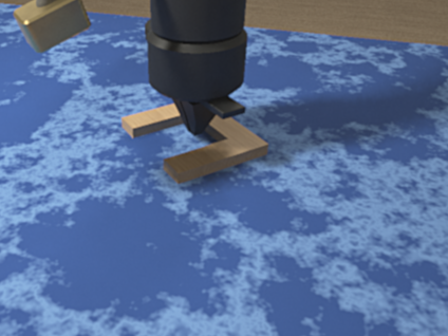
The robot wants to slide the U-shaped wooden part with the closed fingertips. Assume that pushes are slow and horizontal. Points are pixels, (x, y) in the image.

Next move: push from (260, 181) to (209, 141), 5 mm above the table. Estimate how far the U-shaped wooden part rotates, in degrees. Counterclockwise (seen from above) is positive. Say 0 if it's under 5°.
0
